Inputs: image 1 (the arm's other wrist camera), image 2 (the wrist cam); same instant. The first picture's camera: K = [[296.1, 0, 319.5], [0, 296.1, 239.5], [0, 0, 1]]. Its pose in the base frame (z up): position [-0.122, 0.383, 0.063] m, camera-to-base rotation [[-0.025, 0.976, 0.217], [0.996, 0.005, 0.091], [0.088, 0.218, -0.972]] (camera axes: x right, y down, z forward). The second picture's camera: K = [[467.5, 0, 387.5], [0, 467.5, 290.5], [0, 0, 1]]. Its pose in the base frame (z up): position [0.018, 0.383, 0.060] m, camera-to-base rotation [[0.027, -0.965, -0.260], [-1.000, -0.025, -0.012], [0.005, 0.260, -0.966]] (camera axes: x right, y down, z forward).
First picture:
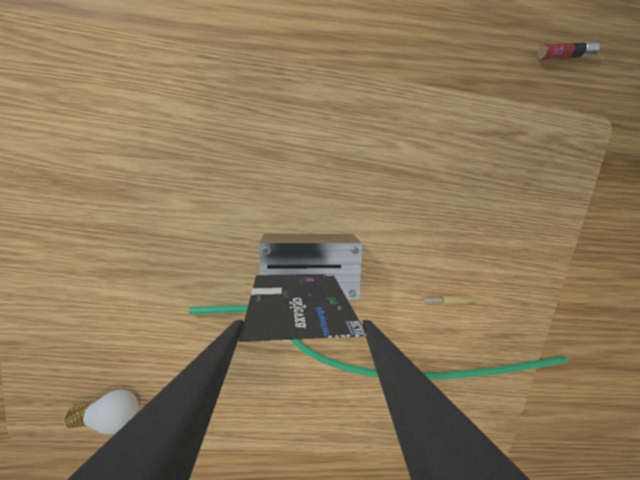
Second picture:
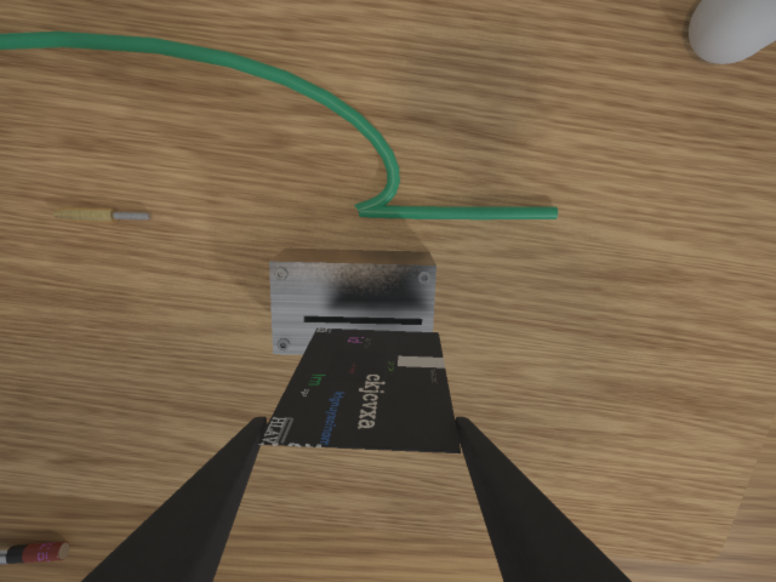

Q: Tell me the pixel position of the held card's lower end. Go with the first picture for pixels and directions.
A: [295, 274]

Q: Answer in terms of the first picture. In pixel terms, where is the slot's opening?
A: [304, 266]

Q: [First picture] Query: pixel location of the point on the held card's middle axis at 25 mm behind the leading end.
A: [297, 287]

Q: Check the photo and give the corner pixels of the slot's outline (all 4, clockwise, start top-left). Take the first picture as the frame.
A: [266, 264], [341, 264], [341, 268], [266, 268]

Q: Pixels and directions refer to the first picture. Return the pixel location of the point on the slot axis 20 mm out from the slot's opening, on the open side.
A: [305, 275]

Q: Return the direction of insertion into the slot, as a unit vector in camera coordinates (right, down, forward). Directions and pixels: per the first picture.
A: [-0.09, -0.22, 0.97]

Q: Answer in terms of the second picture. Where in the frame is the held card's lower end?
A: [377, 331]

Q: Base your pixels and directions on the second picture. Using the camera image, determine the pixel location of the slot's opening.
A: [363, 320]

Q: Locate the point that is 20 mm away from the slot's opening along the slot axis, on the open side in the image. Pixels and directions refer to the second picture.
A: [361, 335]

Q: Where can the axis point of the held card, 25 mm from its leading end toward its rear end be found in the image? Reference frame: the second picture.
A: [373, 354]

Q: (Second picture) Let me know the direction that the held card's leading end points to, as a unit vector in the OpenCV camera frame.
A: [0.04, -0.28, 0.96]

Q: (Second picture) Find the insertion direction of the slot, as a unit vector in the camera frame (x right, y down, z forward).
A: [-0.01, -0.26, 0.97]

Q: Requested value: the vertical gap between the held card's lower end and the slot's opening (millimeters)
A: 16.2

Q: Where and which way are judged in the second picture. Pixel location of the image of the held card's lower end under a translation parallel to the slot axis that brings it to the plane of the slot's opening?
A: [378, 319]

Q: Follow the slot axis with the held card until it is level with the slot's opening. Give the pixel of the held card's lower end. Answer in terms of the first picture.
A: [295, 267]

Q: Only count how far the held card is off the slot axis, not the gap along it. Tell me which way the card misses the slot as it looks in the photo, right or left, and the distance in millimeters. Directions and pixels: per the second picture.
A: Right, 7.1 millimeters

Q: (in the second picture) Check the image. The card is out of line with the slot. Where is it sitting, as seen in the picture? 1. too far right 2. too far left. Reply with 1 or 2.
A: 1

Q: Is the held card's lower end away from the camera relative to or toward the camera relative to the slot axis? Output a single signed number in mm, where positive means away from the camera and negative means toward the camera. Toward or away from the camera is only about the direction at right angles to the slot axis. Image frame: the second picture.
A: -1.3

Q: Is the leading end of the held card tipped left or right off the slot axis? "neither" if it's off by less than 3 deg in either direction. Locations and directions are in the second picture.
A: neither

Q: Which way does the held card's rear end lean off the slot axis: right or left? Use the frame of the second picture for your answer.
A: left

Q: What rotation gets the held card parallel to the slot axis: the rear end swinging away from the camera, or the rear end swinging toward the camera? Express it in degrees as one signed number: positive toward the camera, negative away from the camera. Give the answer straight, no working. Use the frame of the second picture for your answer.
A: 1
